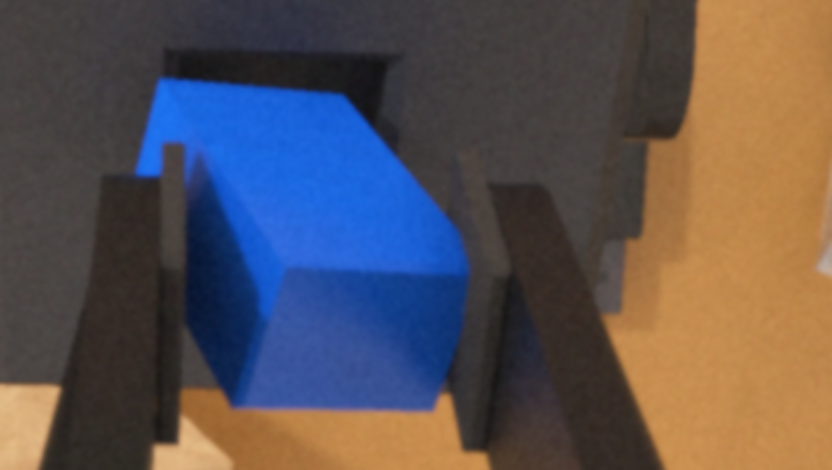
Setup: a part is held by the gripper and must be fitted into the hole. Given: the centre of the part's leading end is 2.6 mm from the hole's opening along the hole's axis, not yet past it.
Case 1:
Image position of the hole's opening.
(279, 138)

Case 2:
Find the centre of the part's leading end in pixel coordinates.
(231, 152)

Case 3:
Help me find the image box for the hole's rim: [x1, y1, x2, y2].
[175, 63, 389, 209]

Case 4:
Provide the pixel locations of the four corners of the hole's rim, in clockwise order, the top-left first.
(179, 63), (389, 68), (375, 209), (175, 205)

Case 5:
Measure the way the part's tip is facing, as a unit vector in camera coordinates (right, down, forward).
[-0.29, -0.50, 0.82]

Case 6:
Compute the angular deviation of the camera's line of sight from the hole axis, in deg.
30

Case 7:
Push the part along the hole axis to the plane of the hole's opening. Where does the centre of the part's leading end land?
(231, 136)

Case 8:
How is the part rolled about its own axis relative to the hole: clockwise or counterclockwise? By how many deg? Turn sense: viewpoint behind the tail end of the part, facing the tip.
13 degrees clockwise

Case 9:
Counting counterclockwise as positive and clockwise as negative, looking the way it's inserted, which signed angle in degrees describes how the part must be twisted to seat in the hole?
13°

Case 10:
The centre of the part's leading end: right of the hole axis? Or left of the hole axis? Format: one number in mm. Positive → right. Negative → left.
-4

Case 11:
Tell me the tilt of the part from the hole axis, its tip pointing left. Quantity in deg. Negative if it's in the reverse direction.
17

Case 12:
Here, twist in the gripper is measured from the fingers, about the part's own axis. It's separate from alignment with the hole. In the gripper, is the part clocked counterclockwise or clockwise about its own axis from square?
clockwise

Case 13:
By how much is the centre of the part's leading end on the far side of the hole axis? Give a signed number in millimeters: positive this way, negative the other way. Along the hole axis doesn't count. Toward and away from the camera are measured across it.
-1
